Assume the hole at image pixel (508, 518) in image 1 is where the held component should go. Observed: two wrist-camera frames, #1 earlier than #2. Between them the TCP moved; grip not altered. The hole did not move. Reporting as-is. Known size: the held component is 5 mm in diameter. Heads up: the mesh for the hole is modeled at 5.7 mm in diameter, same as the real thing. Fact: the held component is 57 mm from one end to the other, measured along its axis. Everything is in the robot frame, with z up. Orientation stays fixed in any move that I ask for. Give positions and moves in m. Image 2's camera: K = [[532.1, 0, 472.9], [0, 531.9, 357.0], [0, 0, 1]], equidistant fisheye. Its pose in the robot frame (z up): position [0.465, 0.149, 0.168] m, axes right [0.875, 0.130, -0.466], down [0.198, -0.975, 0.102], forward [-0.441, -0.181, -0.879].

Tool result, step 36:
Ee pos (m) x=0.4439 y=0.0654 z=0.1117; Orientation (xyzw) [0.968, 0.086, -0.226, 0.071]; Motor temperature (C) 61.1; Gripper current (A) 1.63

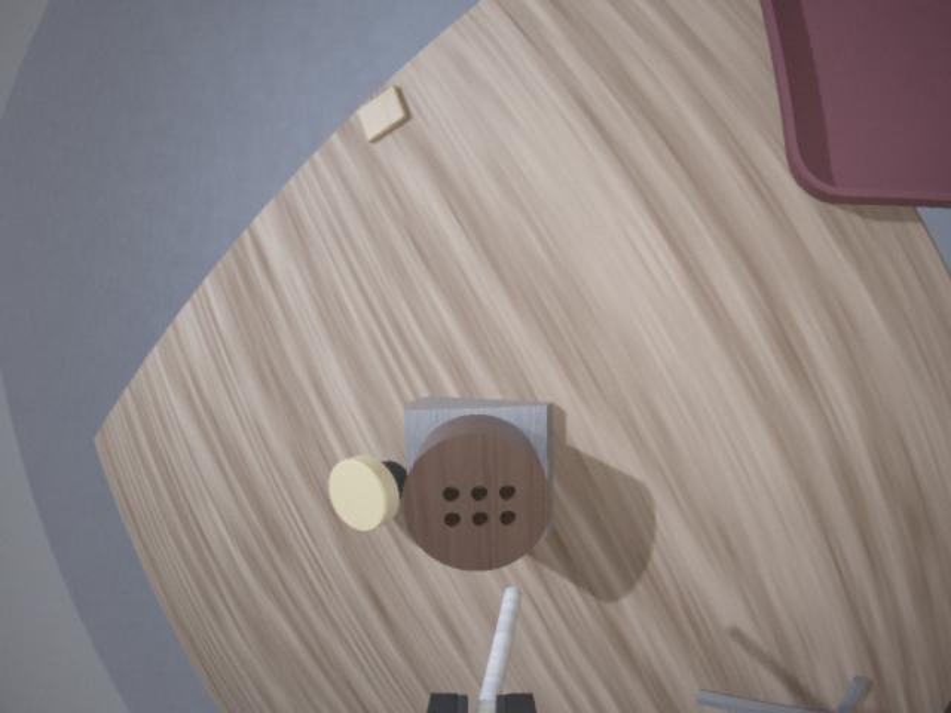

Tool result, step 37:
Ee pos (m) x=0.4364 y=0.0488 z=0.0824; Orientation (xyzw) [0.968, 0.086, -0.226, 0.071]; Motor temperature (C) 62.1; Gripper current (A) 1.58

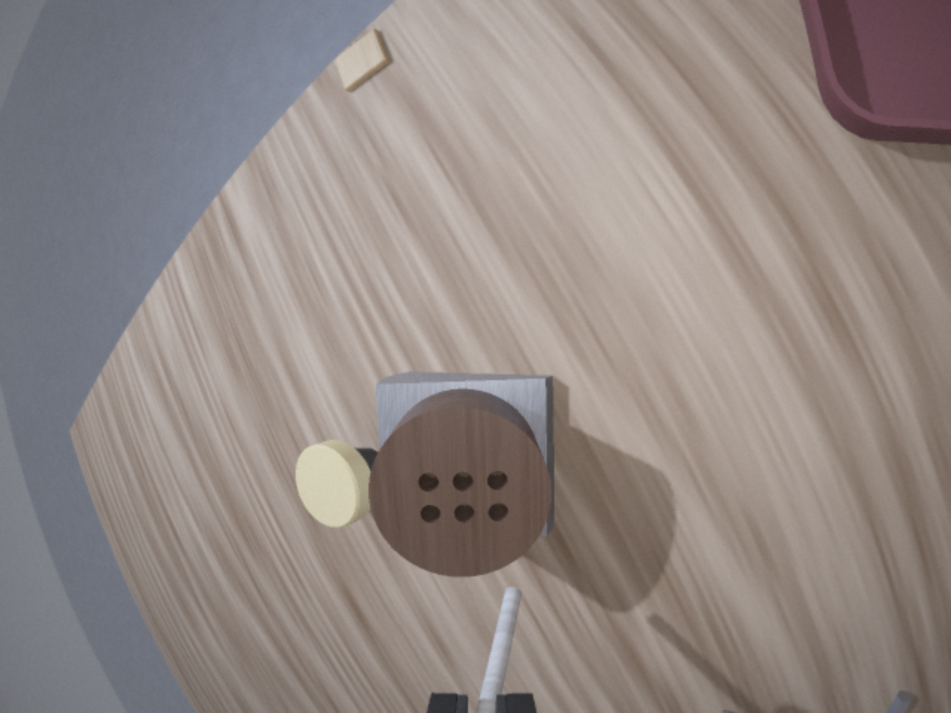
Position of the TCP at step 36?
x=0.4439 y=0.0654 z=0.1117
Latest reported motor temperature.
62.1 C
